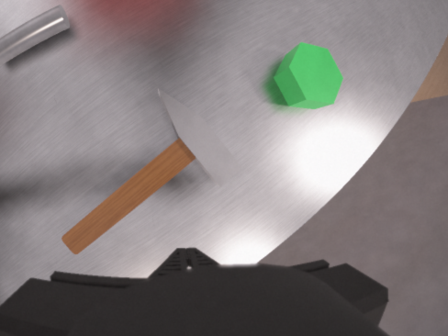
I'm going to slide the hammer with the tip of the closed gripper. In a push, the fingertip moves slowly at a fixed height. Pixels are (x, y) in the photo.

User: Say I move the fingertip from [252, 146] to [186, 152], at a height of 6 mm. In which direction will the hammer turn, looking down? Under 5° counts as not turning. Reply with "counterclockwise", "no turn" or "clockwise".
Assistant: clockwise
